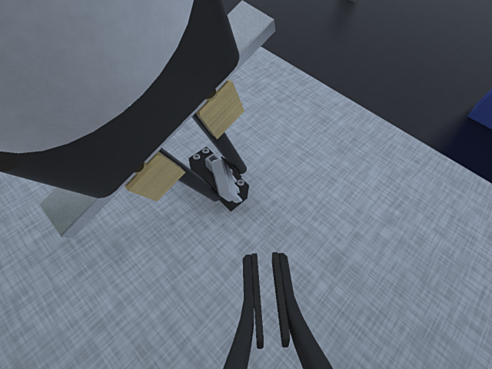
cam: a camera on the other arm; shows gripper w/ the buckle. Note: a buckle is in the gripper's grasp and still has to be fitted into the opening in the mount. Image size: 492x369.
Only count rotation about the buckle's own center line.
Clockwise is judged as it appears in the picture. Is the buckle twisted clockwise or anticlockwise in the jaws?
clockwise
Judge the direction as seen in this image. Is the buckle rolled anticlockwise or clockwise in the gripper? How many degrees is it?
clockwise, 30.6°
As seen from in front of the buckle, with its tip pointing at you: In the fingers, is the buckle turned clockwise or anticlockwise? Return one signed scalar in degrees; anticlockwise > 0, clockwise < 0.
30.6
